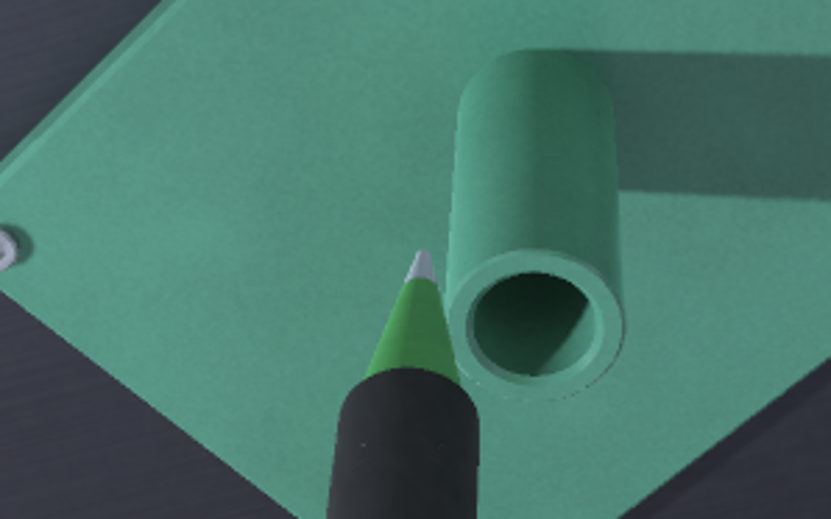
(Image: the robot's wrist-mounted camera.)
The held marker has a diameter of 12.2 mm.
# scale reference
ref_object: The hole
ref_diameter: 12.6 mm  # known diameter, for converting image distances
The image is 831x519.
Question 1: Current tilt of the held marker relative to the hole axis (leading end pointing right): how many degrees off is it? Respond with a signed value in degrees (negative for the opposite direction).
0
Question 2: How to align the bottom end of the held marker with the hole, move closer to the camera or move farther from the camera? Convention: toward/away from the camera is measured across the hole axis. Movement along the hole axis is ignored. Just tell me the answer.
Farther
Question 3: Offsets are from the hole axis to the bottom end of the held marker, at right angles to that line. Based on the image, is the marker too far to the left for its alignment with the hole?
Yes
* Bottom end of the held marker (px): (423, 254)
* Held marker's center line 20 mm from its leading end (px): (413, 371)
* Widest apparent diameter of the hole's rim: 123 px
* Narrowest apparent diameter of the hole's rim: 103 px
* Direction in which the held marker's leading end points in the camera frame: [0.03, -0.53, 0.84]
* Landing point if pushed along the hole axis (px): (426, 221)
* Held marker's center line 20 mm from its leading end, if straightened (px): (413, 371)
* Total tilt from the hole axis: 0 deg
